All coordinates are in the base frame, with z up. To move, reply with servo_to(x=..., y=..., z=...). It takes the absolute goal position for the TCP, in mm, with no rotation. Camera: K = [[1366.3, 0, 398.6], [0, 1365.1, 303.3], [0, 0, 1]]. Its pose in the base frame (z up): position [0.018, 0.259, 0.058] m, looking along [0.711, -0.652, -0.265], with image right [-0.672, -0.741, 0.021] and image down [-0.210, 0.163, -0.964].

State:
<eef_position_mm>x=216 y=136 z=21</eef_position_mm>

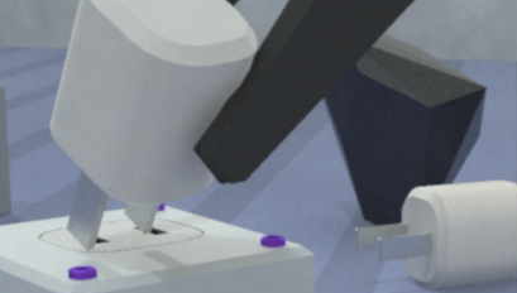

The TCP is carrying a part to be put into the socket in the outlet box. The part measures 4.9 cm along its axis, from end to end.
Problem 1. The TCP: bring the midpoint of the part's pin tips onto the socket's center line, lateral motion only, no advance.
servo_to(x=225, y=128, z=21)
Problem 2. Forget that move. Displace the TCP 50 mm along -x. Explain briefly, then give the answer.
Now at x=216 y=136 z=21
Move by x=-50 y=0 z=0
x: 216 - 50 = 166
y: 136 + 0 = 136
z: 21 + 0 = 21
Answer: servo_to(x=166, y=136, z=21)
